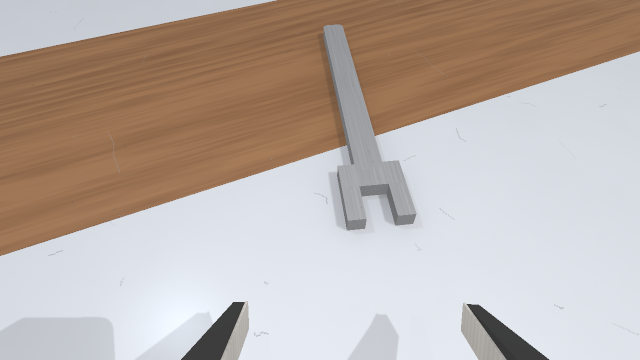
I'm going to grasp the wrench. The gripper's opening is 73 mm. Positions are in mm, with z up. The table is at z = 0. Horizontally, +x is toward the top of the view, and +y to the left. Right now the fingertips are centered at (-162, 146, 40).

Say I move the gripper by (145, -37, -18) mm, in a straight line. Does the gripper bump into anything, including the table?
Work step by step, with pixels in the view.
Path of the gripper's tip: (354, 315) to (397, 93)
Height above the table: 40 mm to 22 mm
Nothing is in the way.
Answer: No.
